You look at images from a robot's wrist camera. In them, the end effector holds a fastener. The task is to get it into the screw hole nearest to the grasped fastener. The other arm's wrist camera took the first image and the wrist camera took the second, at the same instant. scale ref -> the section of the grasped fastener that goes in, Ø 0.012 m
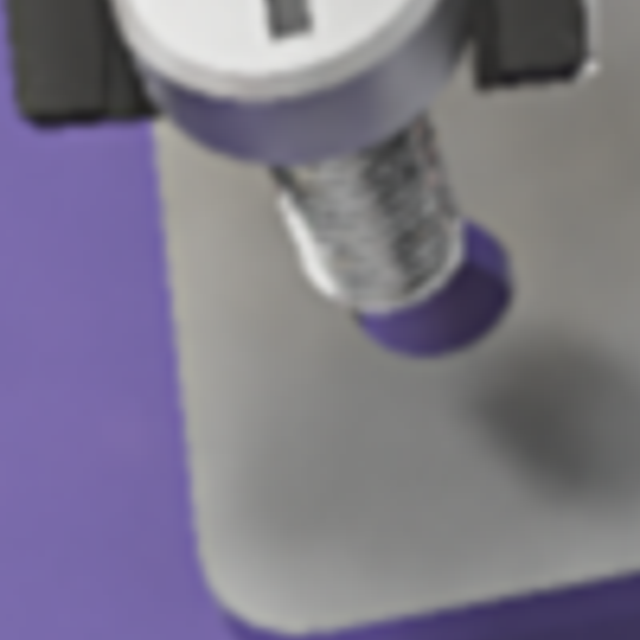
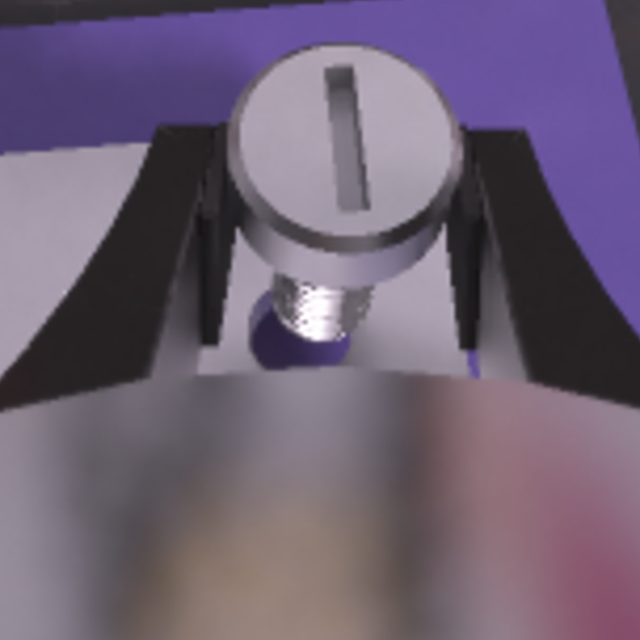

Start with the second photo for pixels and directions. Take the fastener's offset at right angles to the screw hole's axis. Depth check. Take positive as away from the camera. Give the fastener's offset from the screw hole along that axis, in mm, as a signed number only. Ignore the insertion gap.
+1.1
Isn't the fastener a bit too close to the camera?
No
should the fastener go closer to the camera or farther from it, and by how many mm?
closer to the camera, 1.1 mm
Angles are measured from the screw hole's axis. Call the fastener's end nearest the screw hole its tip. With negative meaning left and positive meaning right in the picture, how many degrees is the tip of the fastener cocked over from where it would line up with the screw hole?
-4°
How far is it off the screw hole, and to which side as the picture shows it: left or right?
2.7 mm to the right
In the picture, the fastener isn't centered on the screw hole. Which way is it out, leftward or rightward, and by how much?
Rightward, 2.7 mm
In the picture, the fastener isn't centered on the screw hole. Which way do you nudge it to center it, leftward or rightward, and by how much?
Leftward, 2.7 mm
